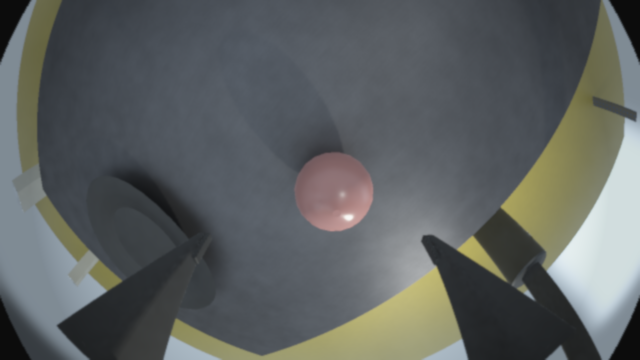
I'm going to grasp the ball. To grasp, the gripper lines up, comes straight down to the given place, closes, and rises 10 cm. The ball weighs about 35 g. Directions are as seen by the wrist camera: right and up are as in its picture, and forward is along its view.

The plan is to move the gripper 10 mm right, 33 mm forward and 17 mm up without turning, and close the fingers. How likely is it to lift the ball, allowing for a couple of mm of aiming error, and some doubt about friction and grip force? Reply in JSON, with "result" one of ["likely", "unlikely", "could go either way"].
{"result": "likely"}

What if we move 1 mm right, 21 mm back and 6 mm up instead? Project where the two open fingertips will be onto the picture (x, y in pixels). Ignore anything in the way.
(189, 232) and (445, 234)

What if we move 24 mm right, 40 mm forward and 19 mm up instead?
(273, 194) and (426, 194)
